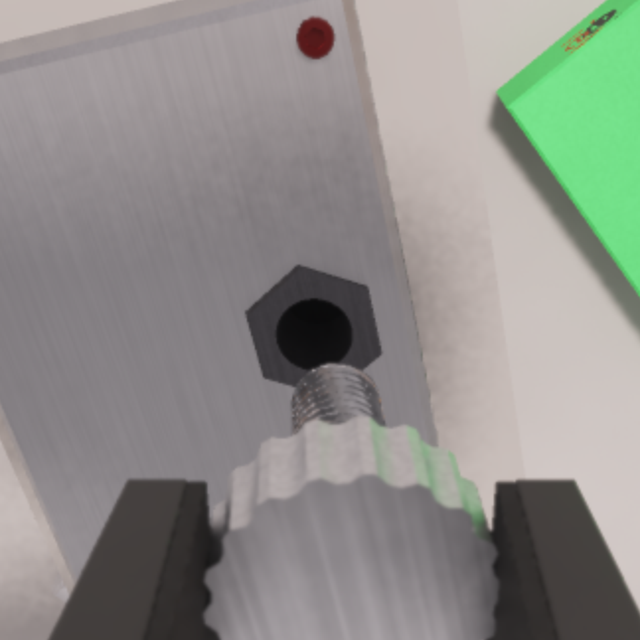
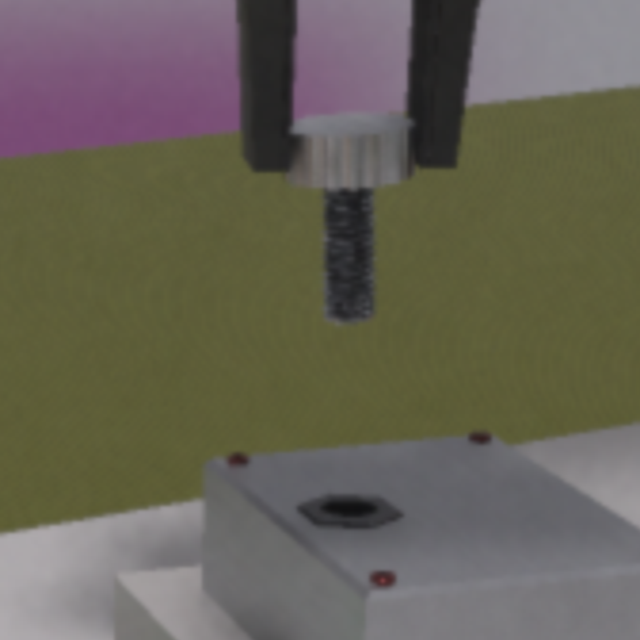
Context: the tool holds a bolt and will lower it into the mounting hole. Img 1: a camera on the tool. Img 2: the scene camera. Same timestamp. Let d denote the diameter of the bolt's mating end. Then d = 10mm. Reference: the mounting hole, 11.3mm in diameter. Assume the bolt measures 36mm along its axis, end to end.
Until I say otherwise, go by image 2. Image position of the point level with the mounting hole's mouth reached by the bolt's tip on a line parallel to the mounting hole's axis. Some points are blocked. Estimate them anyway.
(340, 522)
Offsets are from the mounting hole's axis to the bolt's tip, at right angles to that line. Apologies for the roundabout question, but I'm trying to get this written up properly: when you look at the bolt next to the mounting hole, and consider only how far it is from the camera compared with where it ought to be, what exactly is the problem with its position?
It's too close to the camera
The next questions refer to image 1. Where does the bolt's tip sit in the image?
(335, 403)
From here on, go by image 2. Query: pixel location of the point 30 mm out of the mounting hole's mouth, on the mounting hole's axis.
(356, 358)
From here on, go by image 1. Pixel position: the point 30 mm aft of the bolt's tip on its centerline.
(350, 562)
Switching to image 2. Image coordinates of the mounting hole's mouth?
(349, 508)
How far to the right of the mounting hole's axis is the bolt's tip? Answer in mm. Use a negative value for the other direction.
-1.6
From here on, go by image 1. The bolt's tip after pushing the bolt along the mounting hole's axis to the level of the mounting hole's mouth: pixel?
(336, 277)
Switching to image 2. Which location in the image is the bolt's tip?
(349, 317)
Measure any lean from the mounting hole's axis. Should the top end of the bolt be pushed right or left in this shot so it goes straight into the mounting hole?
Right.
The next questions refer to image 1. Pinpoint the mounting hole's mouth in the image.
(314, 335)
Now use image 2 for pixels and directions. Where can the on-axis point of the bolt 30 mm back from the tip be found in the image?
(348, 156)
